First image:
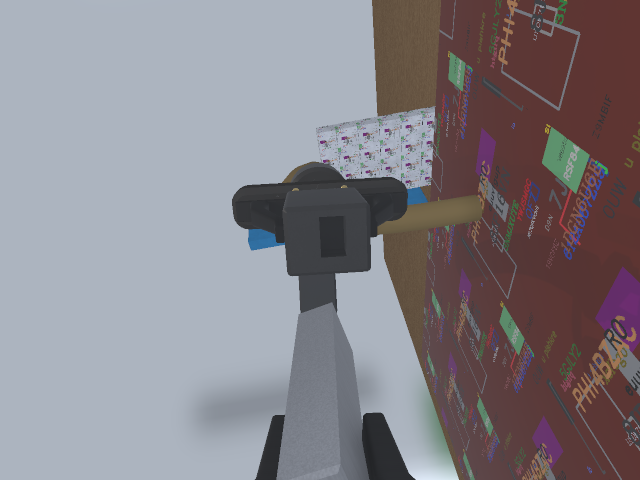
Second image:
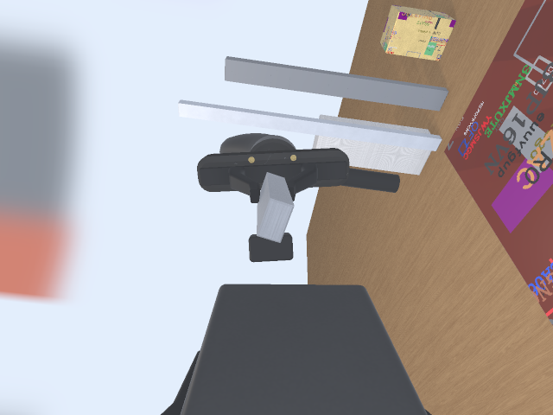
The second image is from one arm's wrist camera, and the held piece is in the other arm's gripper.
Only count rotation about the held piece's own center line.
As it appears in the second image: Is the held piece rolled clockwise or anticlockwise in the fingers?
clockwise

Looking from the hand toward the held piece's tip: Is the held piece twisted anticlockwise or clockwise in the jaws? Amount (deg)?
anticlockwise, 22°

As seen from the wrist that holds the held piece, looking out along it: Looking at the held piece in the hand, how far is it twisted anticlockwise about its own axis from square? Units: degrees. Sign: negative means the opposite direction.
+22

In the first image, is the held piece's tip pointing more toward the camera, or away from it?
away

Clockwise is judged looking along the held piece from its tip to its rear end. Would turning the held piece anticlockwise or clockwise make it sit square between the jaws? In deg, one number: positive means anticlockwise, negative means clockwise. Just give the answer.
+22
